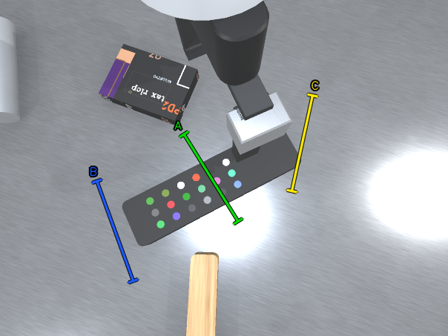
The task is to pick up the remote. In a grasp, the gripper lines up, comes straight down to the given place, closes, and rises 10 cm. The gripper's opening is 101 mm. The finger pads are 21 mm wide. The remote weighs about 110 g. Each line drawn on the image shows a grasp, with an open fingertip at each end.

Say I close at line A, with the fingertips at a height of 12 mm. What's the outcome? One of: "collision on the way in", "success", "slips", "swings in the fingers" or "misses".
success
